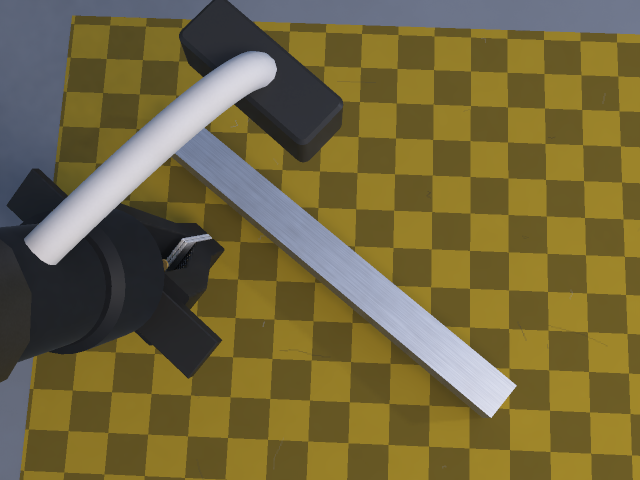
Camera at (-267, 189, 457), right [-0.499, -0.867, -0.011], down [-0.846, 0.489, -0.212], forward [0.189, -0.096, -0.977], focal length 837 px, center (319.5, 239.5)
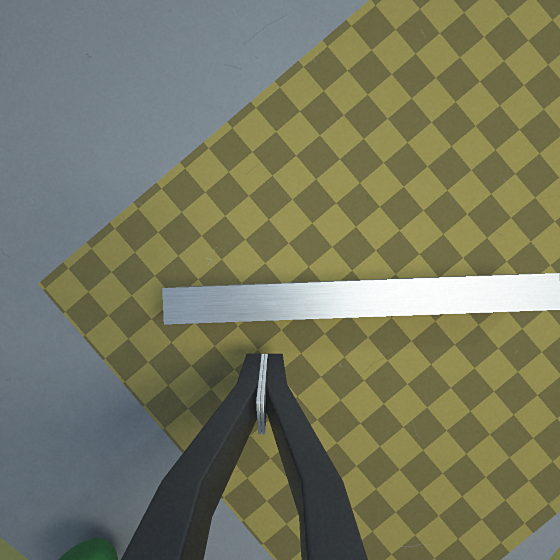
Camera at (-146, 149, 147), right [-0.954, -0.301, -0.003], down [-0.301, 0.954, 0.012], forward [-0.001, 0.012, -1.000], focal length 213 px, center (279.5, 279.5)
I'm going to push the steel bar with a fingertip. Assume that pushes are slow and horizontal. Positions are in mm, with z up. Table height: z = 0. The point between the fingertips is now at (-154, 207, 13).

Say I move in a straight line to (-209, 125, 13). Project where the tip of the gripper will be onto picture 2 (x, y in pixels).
(387, 272)

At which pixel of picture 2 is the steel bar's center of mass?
(353, 297)

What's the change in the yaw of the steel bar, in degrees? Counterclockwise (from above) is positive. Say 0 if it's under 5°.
0

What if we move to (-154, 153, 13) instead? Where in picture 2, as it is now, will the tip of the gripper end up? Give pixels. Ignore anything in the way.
(290, 288)

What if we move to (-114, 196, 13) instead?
(209, 332)

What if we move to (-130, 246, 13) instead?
(210, 414)

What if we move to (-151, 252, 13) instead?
(239, 434)

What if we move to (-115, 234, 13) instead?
(193, 389)

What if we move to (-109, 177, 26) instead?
(203, 305)
